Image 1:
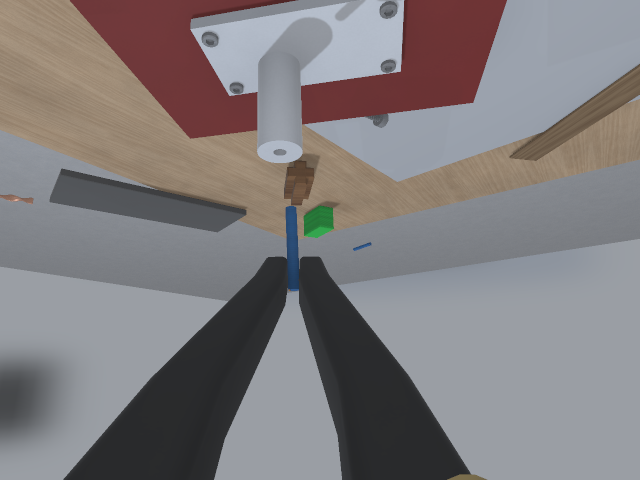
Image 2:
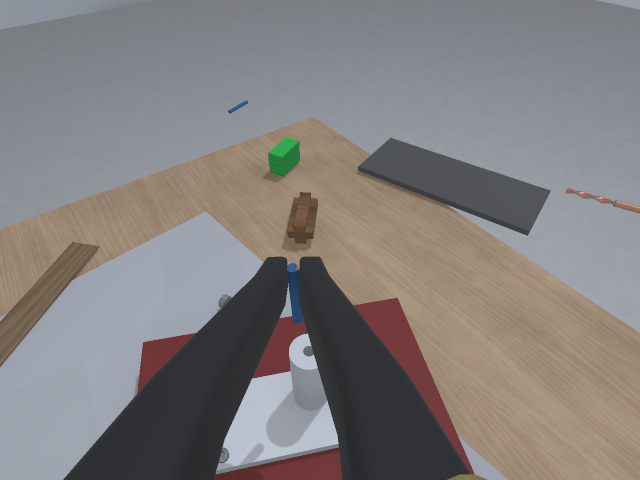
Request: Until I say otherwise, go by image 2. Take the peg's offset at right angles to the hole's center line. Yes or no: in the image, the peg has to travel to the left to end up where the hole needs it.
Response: No
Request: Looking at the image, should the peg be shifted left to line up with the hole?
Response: No
